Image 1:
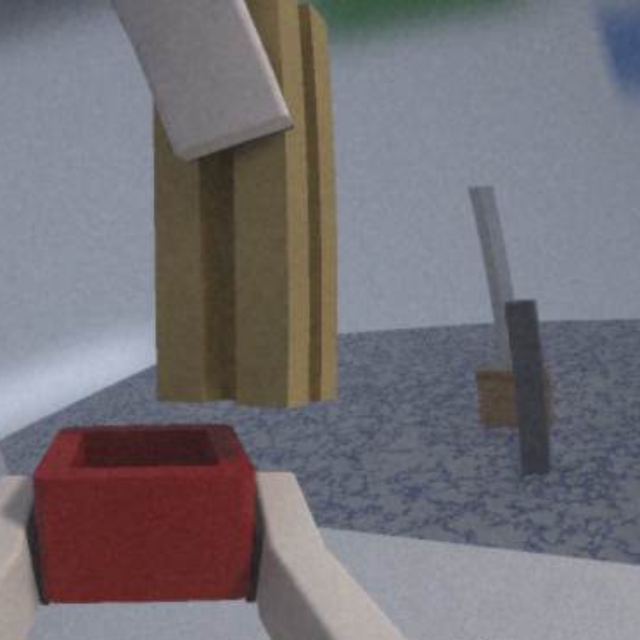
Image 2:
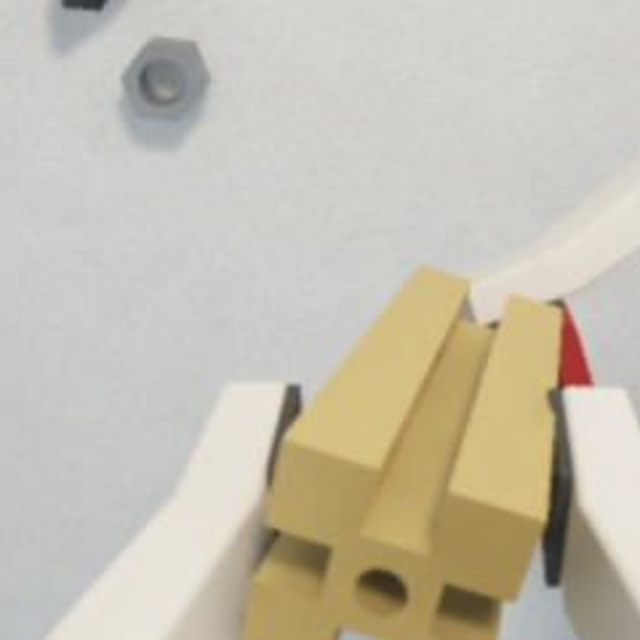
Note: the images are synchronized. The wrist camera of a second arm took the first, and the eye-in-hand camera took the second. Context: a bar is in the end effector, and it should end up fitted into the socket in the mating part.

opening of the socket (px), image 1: (144, 446)
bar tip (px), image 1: (251, 398)
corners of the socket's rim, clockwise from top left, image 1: (83, 432), (207, 429), (220, 465), (67, 468)
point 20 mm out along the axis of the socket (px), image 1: (142, 357)
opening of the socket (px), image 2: (507, 438)
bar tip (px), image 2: (469, 353)
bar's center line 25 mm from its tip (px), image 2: (455, 393)
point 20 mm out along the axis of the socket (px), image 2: (510, 471)
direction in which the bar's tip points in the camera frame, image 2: [0.09, -0.39, 0.92]
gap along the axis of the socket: 10 mm
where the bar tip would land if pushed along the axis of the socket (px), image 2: (470, 341)
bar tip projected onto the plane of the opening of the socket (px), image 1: (249, 444)

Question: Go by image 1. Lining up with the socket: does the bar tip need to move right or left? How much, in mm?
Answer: 24 mm left

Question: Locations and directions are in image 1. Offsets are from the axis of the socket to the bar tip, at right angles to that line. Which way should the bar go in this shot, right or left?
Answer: It should go left.

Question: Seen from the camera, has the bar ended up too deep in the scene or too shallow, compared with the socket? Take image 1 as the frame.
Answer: Too deep

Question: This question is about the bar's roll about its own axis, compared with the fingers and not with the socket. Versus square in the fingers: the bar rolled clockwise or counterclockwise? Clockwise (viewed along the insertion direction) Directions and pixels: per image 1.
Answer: clockwise

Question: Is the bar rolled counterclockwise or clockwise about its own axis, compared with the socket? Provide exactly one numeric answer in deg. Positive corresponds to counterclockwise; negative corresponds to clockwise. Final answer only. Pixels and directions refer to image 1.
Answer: -35

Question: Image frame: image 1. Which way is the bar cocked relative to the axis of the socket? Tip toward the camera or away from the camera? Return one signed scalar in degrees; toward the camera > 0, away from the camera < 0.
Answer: 6
